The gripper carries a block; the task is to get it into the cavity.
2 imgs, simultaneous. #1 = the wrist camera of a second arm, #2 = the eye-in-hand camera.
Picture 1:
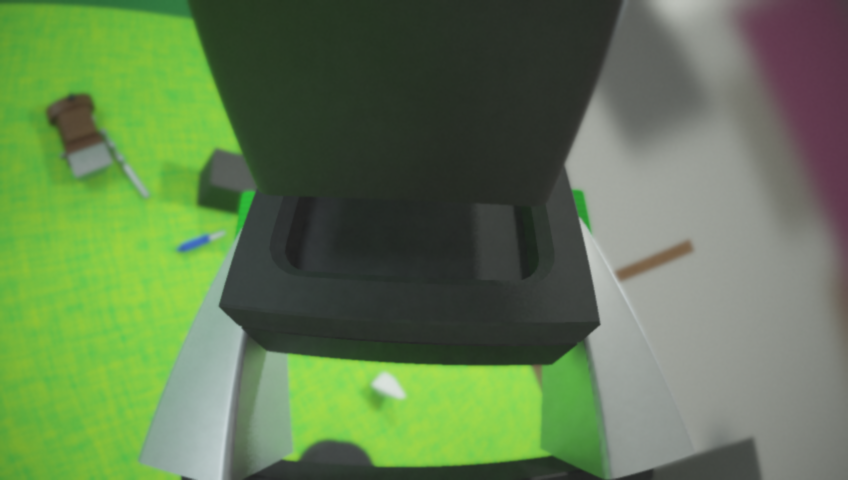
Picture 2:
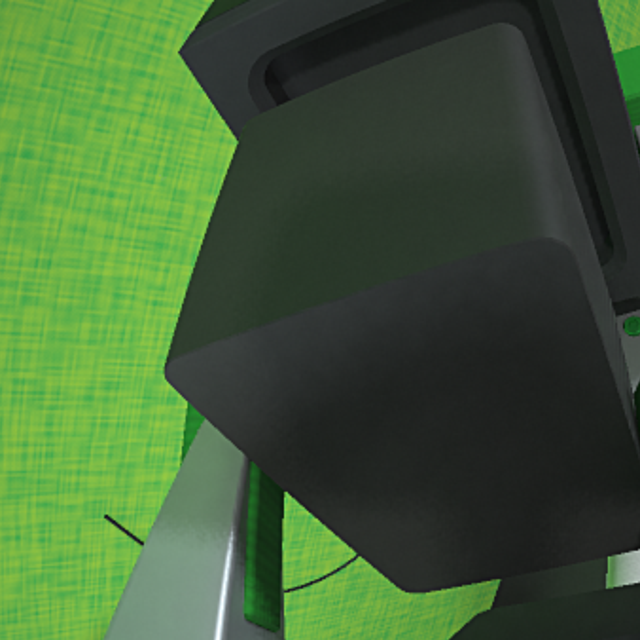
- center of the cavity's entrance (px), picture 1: (418, 133)
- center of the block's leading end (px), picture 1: (412, 72)
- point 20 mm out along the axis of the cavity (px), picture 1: (421, 40)
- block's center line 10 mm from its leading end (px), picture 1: (413, 19)
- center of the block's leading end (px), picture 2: (449, 230)
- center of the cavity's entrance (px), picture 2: (456, 176)
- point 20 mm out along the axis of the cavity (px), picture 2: (460, 259)
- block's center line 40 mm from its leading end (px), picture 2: (458, 469)
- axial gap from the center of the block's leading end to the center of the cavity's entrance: 13.6 mm
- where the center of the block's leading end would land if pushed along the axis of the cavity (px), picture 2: (448, 177)
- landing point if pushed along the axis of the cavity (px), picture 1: (411, 132)
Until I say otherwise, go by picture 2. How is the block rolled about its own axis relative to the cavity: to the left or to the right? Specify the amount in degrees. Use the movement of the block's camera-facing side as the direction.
0.0 deg
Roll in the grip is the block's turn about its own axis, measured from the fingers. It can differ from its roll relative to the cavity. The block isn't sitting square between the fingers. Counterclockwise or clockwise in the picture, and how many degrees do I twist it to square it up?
Clockwise, 19.7°
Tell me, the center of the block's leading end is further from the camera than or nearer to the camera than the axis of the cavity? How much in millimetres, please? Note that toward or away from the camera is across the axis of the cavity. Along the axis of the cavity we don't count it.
0.0 mm
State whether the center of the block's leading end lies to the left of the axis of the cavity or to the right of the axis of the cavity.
left
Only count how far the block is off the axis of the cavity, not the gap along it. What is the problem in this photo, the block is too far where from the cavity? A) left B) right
A
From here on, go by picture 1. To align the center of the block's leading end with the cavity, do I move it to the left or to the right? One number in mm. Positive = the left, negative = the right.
-1.3
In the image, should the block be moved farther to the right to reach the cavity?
Yes
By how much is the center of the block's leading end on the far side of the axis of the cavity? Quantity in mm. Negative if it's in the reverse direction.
0.5
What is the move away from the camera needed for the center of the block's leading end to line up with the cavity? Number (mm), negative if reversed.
-0.5
